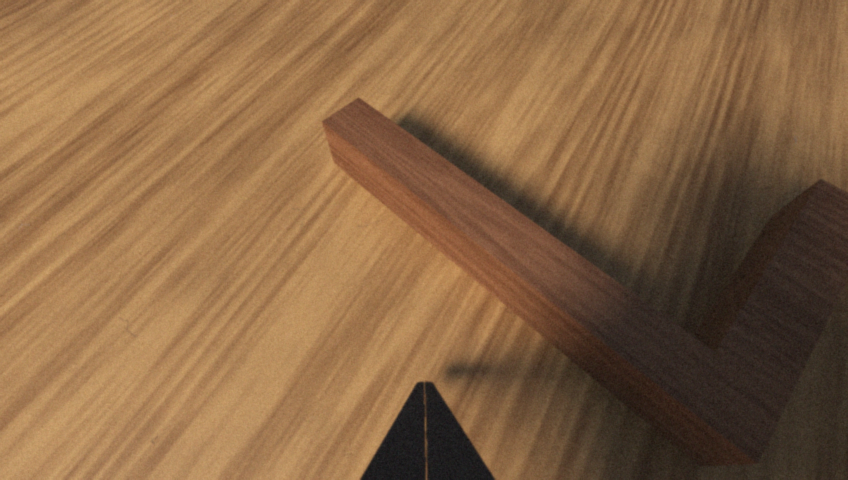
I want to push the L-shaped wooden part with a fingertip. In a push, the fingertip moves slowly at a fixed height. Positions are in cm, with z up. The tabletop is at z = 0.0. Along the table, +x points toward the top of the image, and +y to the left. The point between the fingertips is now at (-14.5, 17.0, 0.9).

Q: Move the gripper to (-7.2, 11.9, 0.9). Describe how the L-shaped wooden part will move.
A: It slides, and turns clockwise by about 30° (seen from above).

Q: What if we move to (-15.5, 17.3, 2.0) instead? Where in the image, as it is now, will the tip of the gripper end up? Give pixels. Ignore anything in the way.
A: (412, 420)

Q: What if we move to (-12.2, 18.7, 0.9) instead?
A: (372, 313)
